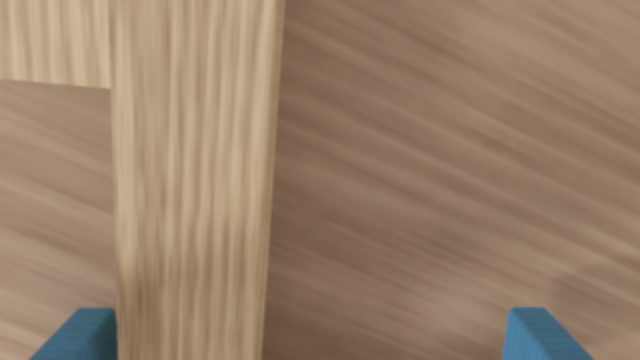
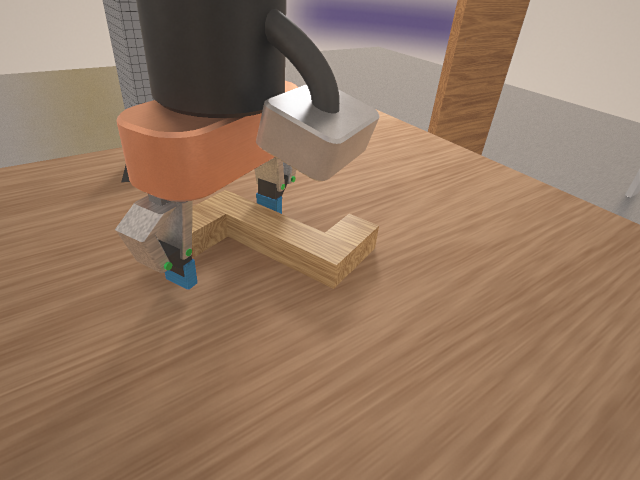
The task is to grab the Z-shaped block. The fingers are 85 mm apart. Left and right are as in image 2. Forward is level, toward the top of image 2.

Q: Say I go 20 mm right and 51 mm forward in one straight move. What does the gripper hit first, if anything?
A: The Z-shaped block
